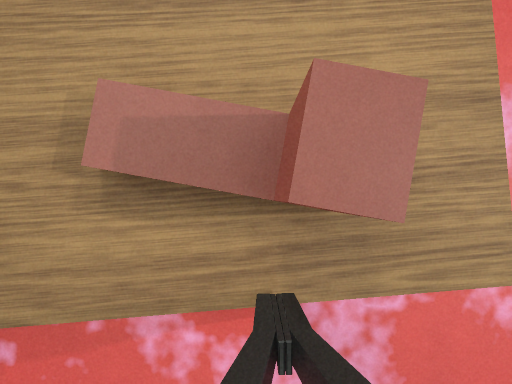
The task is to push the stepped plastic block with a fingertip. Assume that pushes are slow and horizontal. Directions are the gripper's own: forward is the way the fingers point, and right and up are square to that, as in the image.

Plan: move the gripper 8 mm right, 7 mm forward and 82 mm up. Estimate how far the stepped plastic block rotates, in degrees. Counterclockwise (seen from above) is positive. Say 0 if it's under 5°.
30

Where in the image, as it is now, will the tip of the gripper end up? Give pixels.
(289, 123)

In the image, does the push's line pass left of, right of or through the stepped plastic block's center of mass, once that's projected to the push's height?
Right of it
